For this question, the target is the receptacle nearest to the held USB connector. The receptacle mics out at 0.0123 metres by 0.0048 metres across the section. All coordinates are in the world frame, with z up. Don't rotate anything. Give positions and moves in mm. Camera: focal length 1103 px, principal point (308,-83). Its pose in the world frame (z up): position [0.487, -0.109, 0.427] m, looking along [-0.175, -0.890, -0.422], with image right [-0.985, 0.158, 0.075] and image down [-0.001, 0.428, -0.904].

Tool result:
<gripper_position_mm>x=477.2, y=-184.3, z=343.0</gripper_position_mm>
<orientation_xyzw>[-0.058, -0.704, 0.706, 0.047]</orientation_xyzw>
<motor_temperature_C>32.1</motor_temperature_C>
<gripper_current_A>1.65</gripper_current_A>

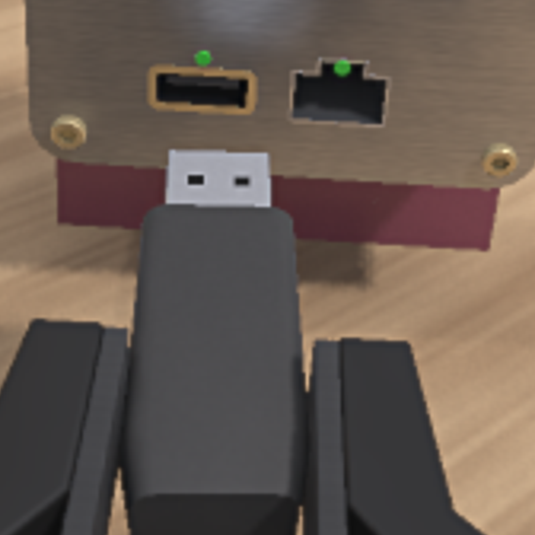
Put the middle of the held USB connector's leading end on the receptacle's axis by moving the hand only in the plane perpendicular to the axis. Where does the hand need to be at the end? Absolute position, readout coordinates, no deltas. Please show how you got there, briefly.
Now at x=477.2, y=-184.3, z=343.0
Move by x=3.4, y=-0.6, z=-0.1
x: 477.2 + 3.4 = 480.6
y: -184.3 - 0.6 = -184.9
z: 343.0 - 0.1 = 342.9
Answer: x=480.6, y=-184.9, z=342.9
